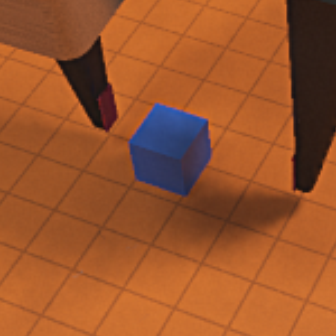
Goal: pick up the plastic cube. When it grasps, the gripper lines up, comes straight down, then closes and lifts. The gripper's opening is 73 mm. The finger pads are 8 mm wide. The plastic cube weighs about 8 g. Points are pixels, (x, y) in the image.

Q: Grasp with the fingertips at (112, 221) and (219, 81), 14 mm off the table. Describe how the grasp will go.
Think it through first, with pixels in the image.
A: Way in: clear.
The fingers overlap it by 7 mm from their tips.
Width at the pads: 20 mm
Once gripped, the pads press on it head-on.
Weight: about 8 g
Center of mass: (171, 149), 1 mm horizontally from the middle of where it's gripped
The pads can hold that.
Answer: It's held firmly, and lifts cleanly.
